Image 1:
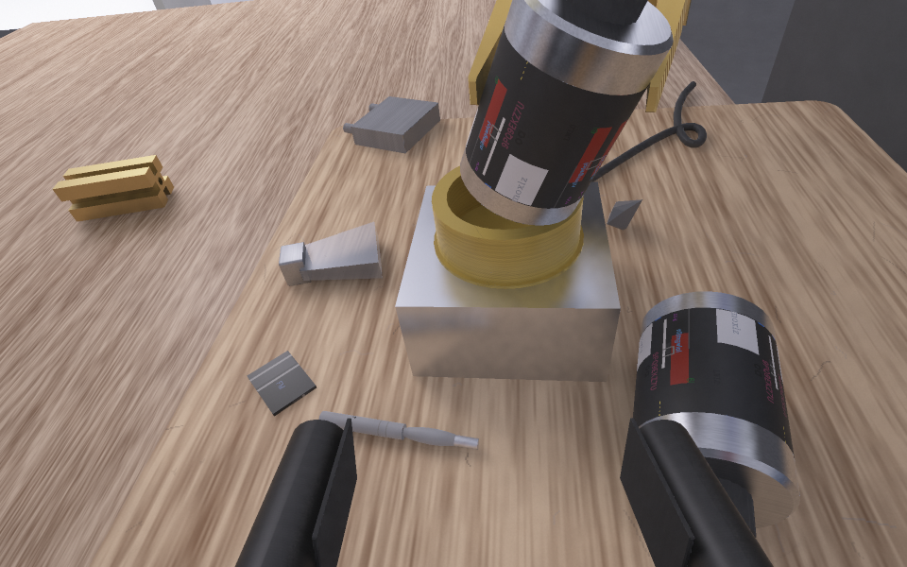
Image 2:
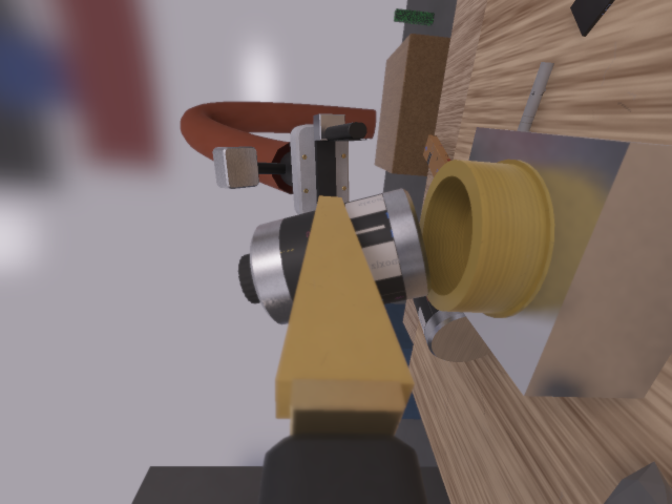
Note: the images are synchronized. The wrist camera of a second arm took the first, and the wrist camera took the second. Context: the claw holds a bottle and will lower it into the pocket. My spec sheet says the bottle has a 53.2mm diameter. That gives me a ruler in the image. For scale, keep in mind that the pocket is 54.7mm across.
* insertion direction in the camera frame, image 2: [1.00, 0.06, 0.08]
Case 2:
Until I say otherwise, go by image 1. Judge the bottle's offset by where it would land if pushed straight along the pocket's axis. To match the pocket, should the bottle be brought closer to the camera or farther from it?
Farther
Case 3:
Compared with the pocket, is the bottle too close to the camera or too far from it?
Too close
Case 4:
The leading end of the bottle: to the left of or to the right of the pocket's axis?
right
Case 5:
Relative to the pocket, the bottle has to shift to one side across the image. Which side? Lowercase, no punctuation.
left
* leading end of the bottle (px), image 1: (518, 183)
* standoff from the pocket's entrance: 0.9 cm
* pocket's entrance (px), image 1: (506, 192)
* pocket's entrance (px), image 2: (442, 236)
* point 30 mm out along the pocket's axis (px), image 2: (379, 232)
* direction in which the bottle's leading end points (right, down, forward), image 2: [0.96, -0.22, -0.15]
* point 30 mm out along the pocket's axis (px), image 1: (504, 131)
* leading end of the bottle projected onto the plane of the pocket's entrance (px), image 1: (518, 200)
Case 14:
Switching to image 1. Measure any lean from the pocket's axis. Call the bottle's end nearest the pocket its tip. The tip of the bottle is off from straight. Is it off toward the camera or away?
away
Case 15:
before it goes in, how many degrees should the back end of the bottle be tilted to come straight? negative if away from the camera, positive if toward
-7°
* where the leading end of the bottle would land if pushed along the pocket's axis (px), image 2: (435, 242)
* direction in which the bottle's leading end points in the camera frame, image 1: [-0.24, 0.60, 0.76]
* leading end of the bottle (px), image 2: (417, 241)
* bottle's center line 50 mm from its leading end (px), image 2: (319, 263)
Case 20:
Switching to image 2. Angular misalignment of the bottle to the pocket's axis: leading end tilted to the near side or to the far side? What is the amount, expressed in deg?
near side, 13°
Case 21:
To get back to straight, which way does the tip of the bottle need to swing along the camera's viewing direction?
Away from the camera
